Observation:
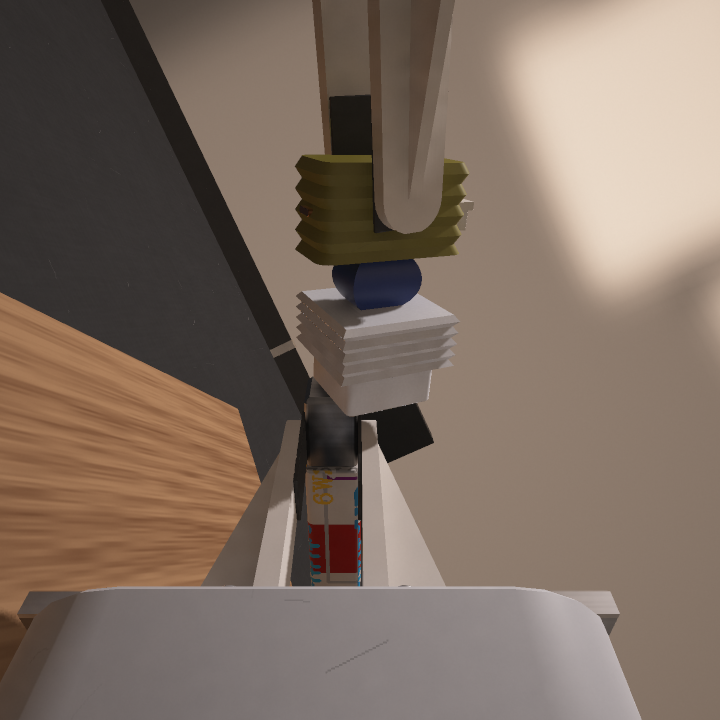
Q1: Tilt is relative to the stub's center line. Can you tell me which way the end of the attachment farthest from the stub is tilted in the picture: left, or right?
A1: Right

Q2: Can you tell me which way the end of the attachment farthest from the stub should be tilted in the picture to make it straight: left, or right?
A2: Left

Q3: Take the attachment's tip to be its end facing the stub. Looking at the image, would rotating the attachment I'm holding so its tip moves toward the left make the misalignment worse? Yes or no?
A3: Yes

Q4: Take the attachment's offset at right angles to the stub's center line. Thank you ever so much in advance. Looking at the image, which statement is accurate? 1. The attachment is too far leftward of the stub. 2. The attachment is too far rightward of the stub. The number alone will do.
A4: 2

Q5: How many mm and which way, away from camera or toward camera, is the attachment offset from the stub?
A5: 3 mm toward the camera.

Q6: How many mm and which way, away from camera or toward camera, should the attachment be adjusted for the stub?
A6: 3 mm away from the camera.

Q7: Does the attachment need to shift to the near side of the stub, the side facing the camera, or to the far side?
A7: far

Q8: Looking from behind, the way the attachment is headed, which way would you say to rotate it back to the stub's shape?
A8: Clockwise.

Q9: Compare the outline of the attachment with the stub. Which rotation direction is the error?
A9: Counterclockwise

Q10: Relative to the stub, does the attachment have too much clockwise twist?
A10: No.
